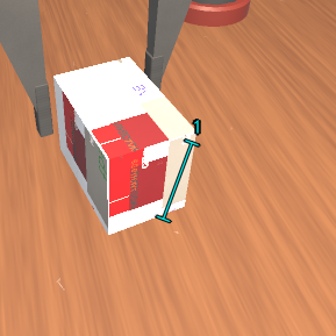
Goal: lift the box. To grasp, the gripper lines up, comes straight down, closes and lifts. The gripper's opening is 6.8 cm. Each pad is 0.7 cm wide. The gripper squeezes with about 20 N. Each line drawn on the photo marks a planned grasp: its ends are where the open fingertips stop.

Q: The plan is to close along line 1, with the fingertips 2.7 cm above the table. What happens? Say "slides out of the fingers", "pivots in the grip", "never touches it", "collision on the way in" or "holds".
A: slides out of the fingers
